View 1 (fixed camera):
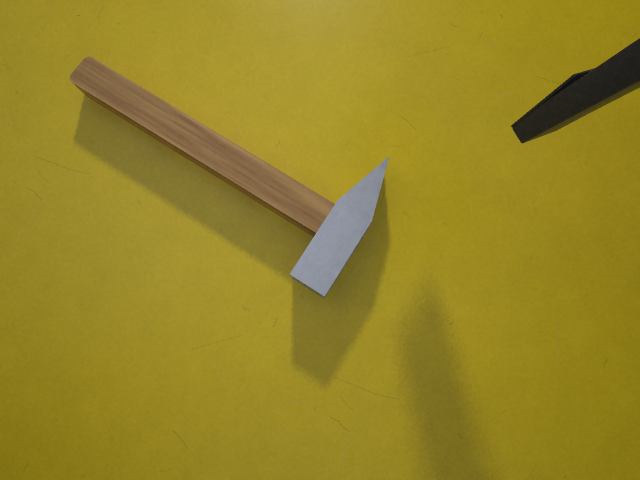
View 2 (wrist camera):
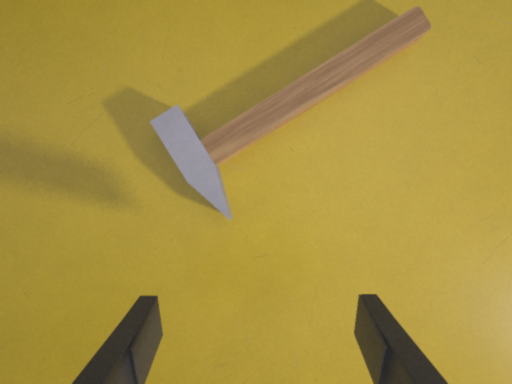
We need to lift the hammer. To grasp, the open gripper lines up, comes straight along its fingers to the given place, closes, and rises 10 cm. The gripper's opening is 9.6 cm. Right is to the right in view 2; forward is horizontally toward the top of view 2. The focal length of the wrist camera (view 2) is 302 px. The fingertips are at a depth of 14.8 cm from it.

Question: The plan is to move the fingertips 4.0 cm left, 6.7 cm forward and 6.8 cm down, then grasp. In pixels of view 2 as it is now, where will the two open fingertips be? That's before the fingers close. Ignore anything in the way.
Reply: (136, 183) and (269, 182)

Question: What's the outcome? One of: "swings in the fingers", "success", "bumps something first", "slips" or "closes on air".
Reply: success

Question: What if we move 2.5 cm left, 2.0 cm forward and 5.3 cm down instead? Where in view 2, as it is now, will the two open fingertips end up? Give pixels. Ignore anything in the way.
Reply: (148, 254) and (292, 253)

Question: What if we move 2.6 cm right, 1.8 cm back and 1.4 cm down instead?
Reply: (216, 338) and (395, 336)

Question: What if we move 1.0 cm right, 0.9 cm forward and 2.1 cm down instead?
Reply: (190, 284) and (361, 282)

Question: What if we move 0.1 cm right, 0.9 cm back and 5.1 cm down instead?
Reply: (187, 297) and (332, 297)
